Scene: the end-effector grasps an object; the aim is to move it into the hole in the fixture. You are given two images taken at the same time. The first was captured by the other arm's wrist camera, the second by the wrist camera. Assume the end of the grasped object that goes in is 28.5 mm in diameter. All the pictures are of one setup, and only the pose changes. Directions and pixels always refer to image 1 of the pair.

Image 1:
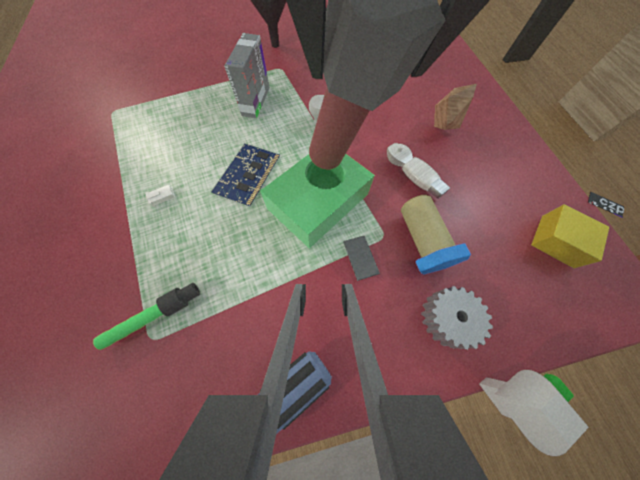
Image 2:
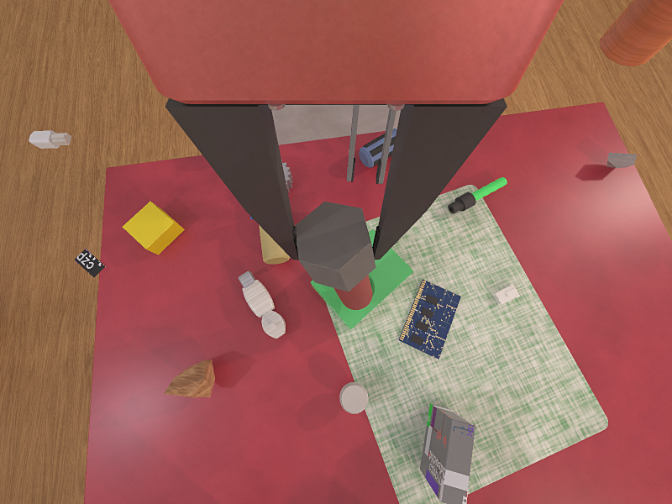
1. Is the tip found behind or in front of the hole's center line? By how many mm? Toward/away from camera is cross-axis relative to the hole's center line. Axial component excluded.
8 mm behind
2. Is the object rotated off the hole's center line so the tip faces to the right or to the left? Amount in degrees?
12.1° left
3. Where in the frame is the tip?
(325, 153)

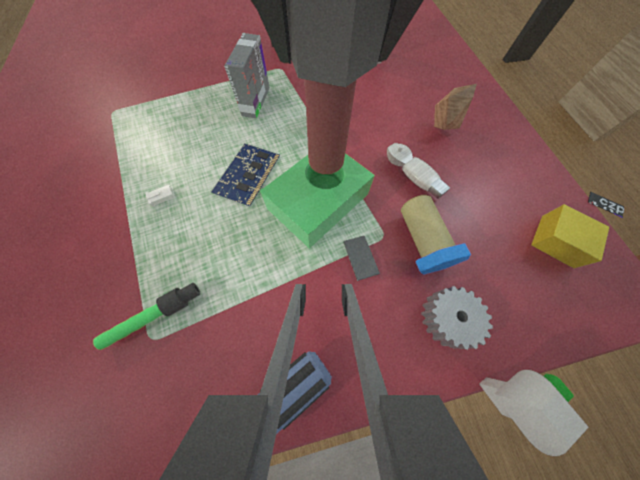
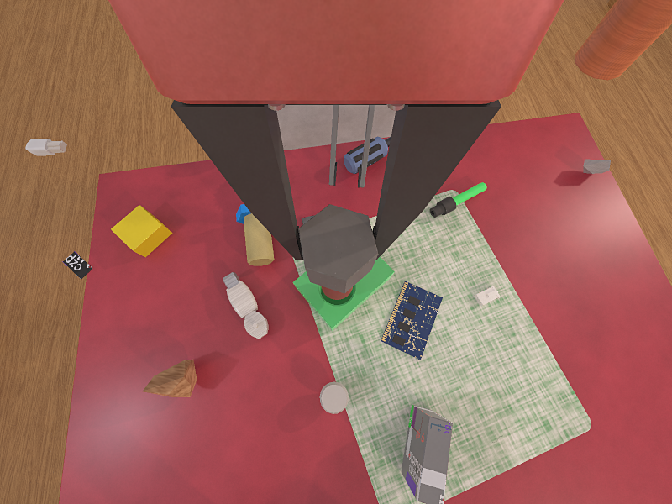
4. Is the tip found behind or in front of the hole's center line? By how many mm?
0 mm
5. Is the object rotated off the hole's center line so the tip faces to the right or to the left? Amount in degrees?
0.0°
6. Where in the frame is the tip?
(326, 159)
